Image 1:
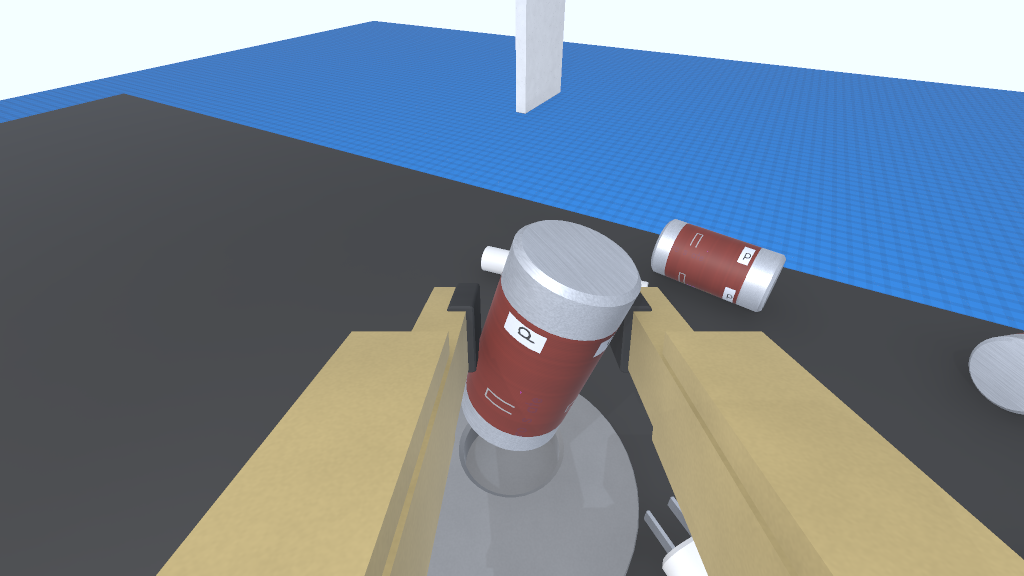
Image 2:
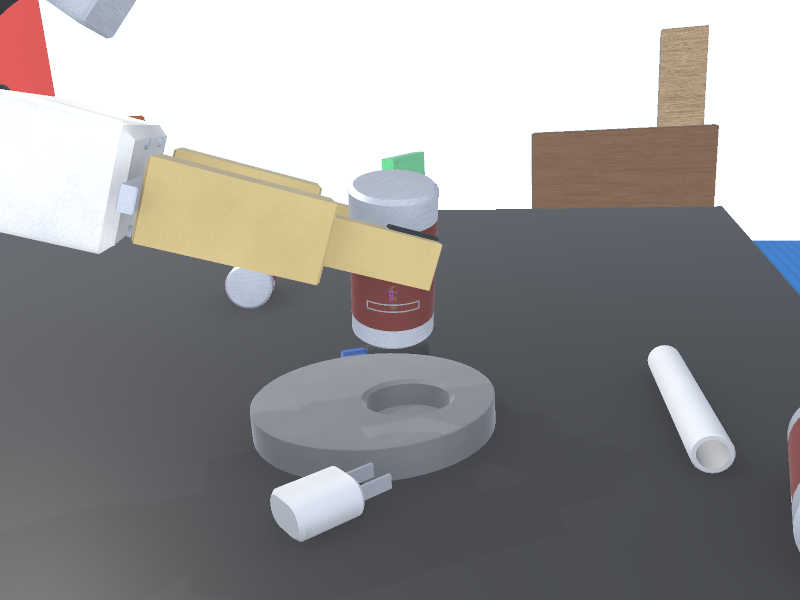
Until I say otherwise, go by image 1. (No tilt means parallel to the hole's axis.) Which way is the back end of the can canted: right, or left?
It's canted right.
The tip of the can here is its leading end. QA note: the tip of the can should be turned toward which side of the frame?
Right
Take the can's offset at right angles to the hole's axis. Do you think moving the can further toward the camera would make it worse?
Yes
